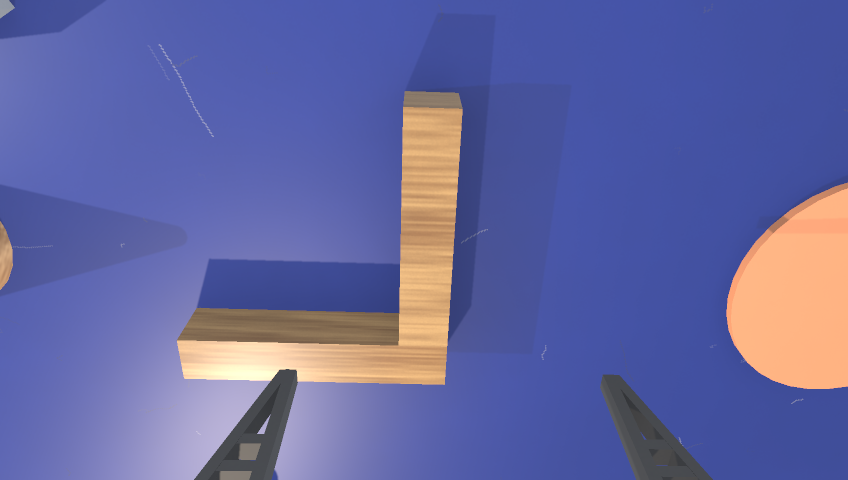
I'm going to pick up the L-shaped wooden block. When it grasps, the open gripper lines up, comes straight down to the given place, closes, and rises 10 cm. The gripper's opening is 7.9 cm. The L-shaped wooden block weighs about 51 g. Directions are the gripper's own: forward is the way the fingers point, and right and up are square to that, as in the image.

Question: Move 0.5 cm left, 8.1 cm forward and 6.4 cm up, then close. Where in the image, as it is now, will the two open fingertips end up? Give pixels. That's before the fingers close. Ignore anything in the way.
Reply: (313, 64) and (549, 70)

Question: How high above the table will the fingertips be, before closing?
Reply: 0.8 cm

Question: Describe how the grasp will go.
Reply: The fingers miss it, and close on air.
